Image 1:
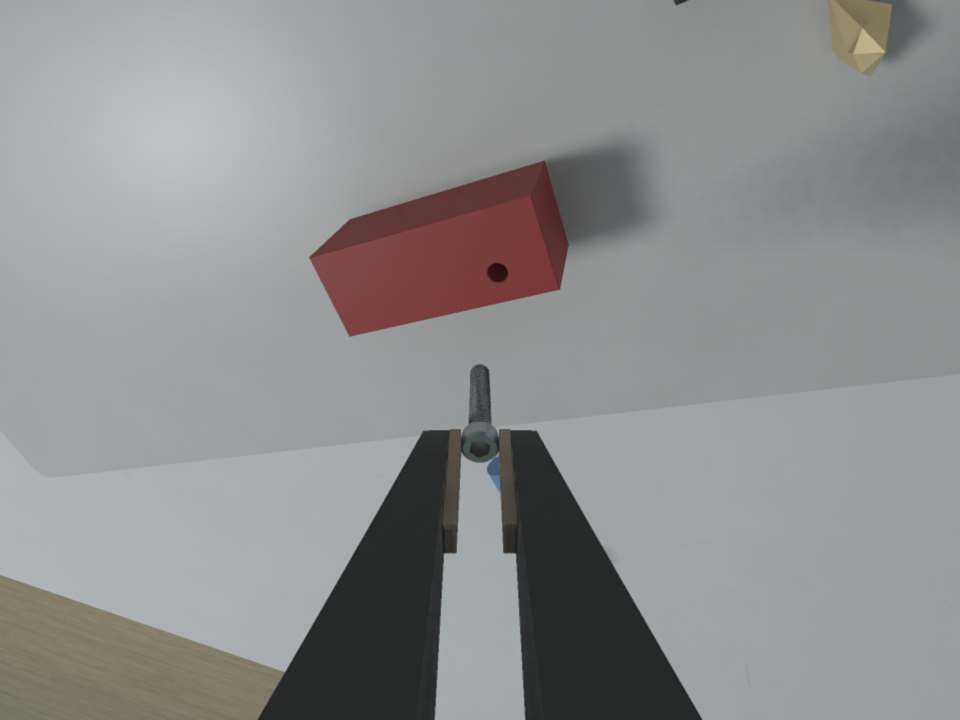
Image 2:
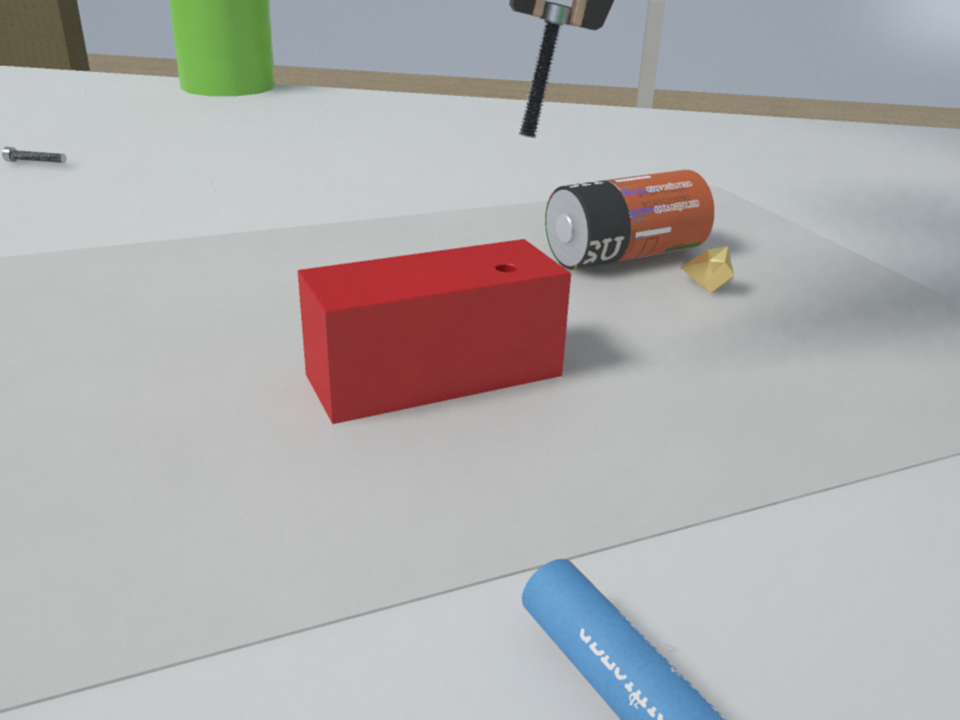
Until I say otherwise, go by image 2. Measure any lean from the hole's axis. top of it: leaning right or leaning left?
right
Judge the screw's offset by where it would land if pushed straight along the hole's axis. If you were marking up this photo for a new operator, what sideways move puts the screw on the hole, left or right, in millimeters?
Left, 4 mm
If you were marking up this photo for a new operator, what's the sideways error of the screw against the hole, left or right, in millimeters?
Right, 4 mm
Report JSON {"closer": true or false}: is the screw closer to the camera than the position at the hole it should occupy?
{"closer": true}
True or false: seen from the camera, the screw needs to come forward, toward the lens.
False
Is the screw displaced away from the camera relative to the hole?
No
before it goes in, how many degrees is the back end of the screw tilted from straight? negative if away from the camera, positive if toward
-8°
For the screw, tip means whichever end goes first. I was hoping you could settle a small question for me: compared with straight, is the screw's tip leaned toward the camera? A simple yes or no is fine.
Yes
